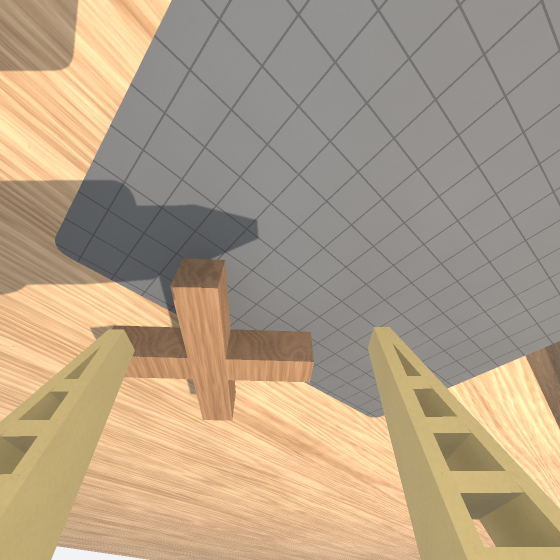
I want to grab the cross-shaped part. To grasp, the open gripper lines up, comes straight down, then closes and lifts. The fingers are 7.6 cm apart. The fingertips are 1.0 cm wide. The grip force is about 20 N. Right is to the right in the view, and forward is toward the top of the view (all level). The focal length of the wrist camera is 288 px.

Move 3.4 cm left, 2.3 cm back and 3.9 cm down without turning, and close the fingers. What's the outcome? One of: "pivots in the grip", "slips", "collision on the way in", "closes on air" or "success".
closes on air
